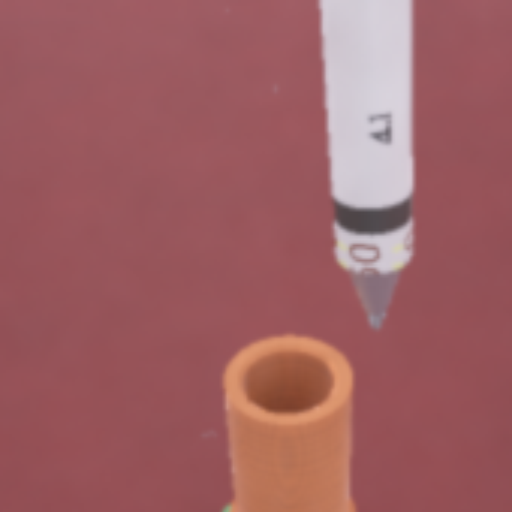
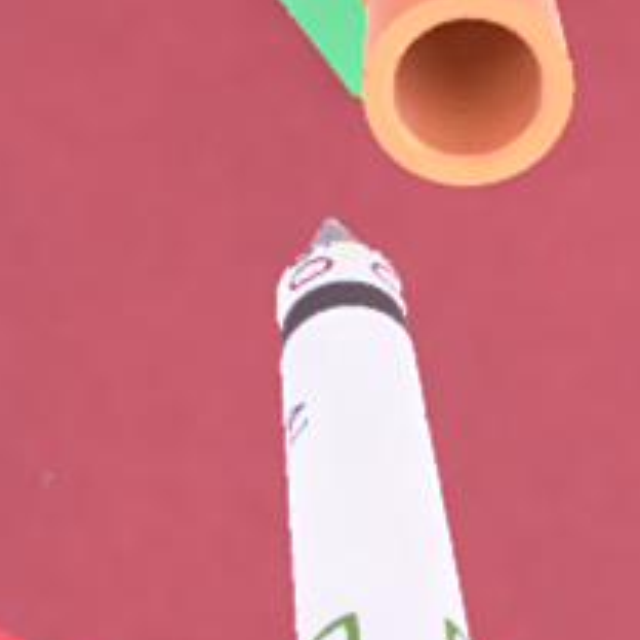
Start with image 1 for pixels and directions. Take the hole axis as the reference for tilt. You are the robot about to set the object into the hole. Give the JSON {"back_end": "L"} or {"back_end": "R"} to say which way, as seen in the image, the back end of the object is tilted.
{"back_end": "L"}
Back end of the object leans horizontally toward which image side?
Left
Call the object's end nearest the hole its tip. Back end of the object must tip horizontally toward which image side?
Right
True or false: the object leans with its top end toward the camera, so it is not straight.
False
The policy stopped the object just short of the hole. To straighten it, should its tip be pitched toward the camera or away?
Its tip should be pitched away from the camera.
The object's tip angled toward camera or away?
toward
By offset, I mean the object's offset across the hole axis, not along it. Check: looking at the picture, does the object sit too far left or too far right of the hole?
Too far right
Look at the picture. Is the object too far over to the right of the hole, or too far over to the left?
right
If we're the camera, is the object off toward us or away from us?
toward us
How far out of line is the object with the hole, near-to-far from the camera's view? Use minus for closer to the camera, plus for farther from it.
-7 mm
